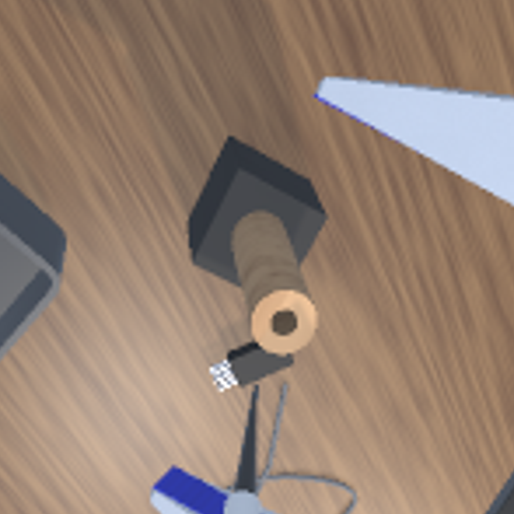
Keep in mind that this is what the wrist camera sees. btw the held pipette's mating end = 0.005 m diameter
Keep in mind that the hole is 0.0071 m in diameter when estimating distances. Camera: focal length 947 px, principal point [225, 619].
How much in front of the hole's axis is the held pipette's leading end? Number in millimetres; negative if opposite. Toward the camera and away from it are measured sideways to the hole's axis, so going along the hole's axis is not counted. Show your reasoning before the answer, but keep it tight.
Tip at [255, 386], hole at [284, 323]
Gap along the axis ≈ 27.2 mm
Pushed straight in, it lands at [245, 338]
Its miss has a component of 3.6 px away from the viewer
Scale that way ≈ 3.69 px/mm
Offset = 3.6 / 3.69 = 1.0 mm
So: -1.0
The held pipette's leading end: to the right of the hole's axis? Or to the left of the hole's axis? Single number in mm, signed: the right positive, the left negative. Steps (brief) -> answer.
Tip at [255, 386], hole at [284, 323]
Gap along the axis ≈ 27.2 mm
Pushed straight in, it lands at [245, 338]
Its miss has a component of 41.2 px to the left
Scale that way ≈ 3.92 px/mm
Offset = 41.2 / 3.92 = 10.5 mm
So: -10.5
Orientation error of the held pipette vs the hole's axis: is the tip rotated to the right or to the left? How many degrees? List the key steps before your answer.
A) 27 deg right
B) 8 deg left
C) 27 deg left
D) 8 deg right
Tip at [255, 386]
50 mm back along its center line: [243, 504]
If it were straight, that would be at [281, 502]
The difference has a component of 37.0 px to the left
At about 5.1 px/mm, that's 37.0 / 5.1 = 7.3 mm
Its tail end leans asin(7.3 / 50) = 8° that way, so its tip points to the right
So: D
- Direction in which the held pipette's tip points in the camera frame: [0.07, -0.65, 0.75]
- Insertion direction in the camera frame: [-0.07, -0.64, 0.76]
